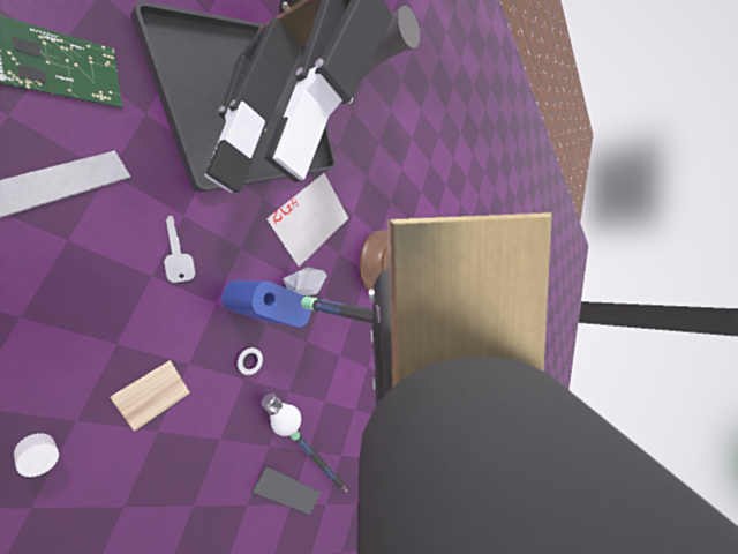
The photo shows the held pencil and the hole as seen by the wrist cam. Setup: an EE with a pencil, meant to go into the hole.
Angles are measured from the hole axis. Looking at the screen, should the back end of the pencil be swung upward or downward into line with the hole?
upward

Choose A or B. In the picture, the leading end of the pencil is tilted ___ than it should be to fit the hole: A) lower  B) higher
B

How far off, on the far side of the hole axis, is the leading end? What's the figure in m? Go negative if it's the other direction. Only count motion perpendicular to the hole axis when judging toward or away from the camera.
-0.0010

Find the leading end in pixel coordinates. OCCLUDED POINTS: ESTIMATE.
(305, 302)

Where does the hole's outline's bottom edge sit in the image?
(269, 305)

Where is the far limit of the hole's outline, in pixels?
(275, 299)

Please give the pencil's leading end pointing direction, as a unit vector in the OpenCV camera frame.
[-0.72, -0.10, 0.69]

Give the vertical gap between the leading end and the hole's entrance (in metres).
0.0441 m

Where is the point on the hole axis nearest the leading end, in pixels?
(306, 302)

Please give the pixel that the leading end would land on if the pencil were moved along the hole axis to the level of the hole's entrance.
(269, 299)
